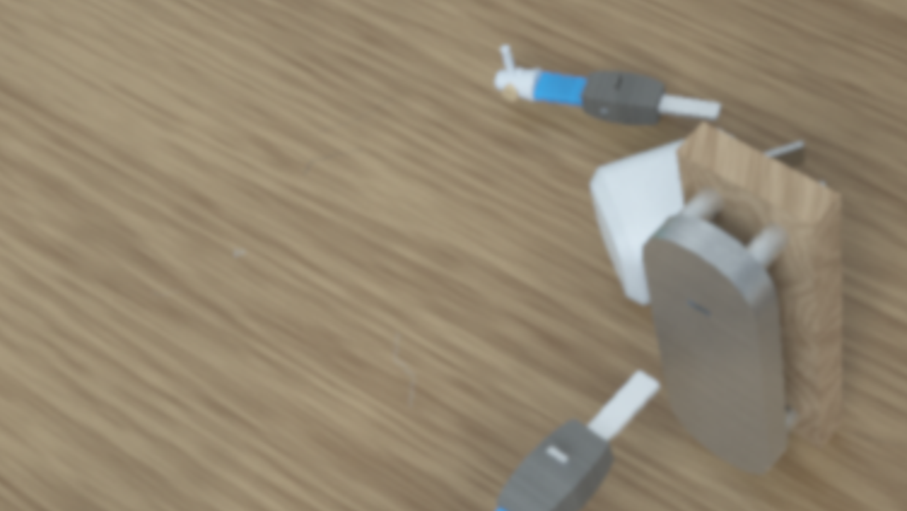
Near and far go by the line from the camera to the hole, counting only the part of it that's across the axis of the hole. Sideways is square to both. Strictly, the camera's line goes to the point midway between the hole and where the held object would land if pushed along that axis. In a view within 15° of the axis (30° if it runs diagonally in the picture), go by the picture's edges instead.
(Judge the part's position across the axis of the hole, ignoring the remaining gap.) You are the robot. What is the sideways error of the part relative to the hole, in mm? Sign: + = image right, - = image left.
+1.8 mm
